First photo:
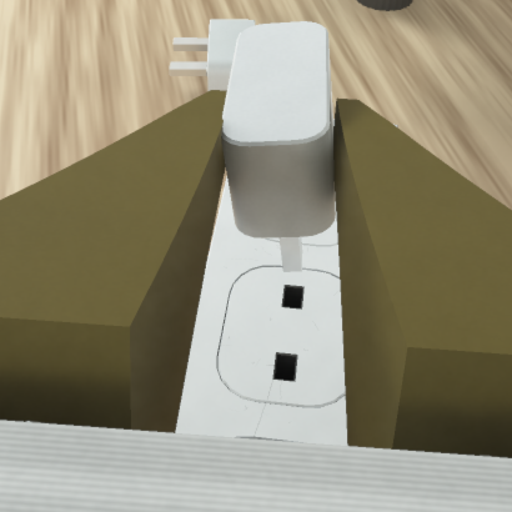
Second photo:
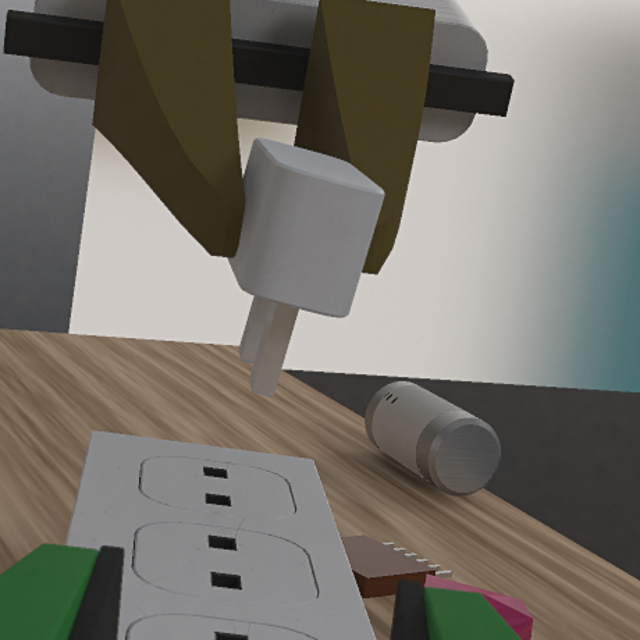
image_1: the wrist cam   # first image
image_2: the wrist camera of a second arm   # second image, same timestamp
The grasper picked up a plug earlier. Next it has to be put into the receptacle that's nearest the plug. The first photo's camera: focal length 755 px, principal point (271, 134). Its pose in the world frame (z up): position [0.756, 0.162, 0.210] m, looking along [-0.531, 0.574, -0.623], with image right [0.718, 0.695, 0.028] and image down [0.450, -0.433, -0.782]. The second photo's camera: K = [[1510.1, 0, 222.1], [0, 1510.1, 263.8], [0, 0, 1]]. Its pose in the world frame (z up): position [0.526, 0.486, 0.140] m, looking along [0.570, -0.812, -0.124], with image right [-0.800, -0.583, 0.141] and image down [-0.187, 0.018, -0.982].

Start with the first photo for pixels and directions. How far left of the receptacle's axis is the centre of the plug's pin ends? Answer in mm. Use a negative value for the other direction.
0.4
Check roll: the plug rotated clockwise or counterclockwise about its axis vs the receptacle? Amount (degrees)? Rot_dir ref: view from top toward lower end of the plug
Counterclockwise, 3°
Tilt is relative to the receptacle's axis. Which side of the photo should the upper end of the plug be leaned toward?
The right.
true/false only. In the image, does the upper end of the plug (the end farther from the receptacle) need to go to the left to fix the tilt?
false
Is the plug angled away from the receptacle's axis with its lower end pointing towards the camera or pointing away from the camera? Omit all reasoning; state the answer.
Towards
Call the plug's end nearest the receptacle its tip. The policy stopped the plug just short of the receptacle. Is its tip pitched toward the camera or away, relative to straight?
Its tip is pitched toward the camera.
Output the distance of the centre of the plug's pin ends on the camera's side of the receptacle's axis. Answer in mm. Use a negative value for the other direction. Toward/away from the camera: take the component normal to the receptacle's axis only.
-0.8
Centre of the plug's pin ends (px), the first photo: (294, 228)
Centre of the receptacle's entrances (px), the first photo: (289, 330)
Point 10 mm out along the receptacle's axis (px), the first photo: (291, 305)
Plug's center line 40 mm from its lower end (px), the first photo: (279, 78)
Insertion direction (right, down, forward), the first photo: [-0.03, 0.78, 0.62]
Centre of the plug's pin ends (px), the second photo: (254, 374)
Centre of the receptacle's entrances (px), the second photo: (224, 560)
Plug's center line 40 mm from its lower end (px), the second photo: (314, 167)
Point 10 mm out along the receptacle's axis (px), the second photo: (231, 510)
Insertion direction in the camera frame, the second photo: [-0.14, 0.98, 0.12]
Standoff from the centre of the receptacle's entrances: 36.4 mm
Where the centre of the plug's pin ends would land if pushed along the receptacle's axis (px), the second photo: (226, 562)
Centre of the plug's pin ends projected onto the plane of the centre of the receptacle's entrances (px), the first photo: (288, 327)
